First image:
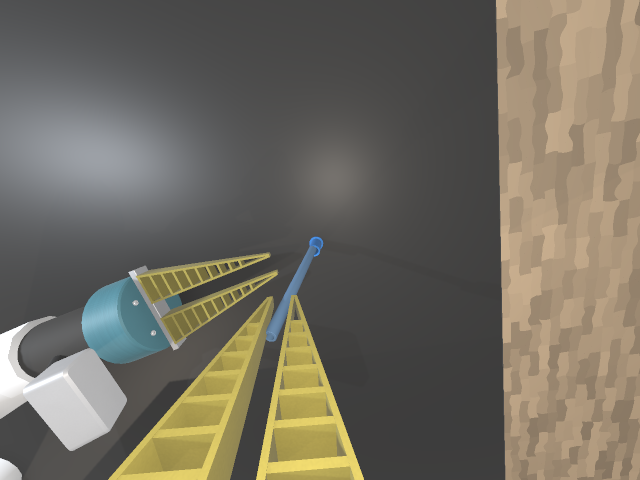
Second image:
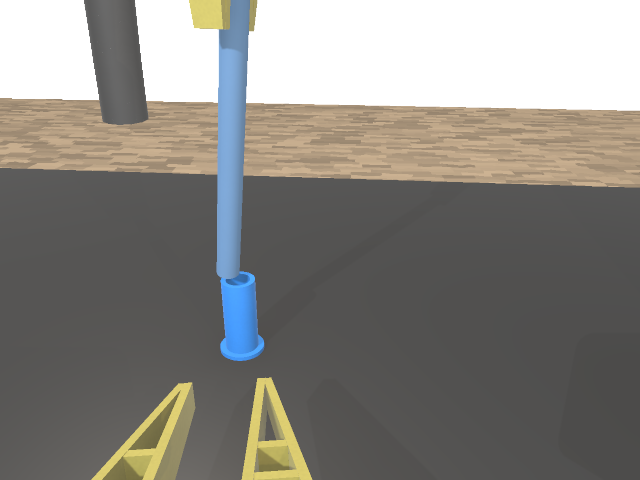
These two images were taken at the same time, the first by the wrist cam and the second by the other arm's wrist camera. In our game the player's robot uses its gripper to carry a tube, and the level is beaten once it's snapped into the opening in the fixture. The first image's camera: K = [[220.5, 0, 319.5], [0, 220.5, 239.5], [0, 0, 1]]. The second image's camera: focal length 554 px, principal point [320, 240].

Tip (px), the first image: [312, 249]
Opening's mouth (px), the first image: [314, 250]
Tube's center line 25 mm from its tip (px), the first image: [306, 262]
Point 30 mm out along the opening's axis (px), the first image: [311, 261]
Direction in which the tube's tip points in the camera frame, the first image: [0.19, -0.41, 0.89]
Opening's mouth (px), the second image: [237, 279]
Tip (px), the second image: [228, 271]
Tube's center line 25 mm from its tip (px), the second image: [229, 207]
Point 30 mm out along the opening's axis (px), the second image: [231, 194]
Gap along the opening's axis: 3 mm
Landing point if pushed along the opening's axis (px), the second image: [228, 280]
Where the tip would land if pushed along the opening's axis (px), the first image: [312, 248]
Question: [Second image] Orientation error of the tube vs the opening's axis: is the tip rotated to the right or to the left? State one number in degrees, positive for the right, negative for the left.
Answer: -5
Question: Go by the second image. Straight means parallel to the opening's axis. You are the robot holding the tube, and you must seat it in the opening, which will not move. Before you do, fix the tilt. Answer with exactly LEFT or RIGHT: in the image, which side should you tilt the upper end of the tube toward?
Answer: LEFT
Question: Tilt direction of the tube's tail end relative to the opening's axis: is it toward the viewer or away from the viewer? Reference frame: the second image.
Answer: Toward
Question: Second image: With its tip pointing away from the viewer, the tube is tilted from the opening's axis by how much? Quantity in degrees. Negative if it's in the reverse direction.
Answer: 11
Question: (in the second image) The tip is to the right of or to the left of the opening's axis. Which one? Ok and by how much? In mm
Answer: 3 mm left
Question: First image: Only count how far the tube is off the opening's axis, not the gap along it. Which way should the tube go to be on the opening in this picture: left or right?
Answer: right
